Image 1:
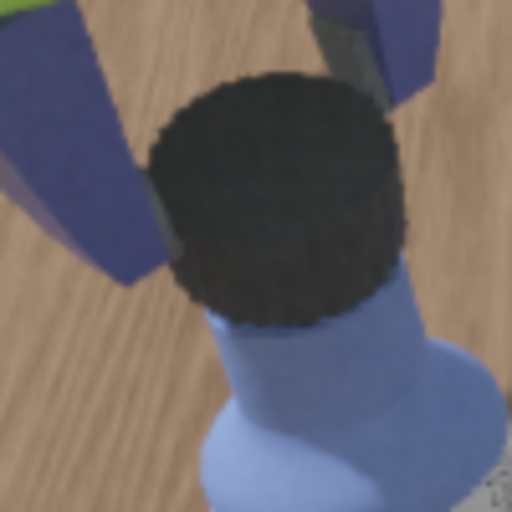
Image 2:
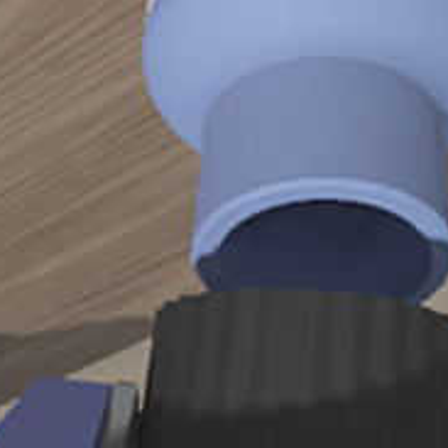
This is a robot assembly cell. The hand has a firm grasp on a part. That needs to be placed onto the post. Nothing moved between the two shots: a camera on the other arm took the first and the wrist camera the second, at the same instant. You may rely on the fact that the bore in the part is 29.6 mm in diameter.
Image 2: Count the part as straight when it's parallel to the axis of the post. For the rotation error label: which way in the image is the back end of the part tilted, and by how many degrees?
Left, 4°

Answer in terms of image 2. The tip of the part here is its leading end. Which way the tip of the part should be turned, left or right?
It should be turned to the left.

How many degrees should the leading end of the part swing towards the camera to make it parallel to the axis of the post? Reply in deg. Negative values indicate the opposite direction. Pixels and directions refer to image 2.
-18

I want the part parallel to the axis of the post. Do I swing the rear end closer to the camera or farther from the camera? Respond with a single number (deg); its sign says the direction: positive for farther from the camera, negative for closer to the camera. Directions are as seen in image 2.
-18
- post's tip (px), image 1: [302, 276]
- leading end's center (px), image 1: [287, 236]
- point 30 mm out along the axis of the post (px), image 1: [243, 86]
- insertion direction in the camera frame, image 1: [0.20, 0.83, 0.53]
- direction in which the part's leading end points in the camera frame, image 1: [0.04, 0.66, 0.75]
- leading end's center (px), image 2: [317, 328]
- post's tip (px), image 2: [324, 263]
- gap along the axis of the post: 7.2 mm
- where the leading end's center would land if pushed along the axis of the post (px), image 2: [317, 266]
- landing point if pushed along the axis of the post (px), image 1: [301, 279]
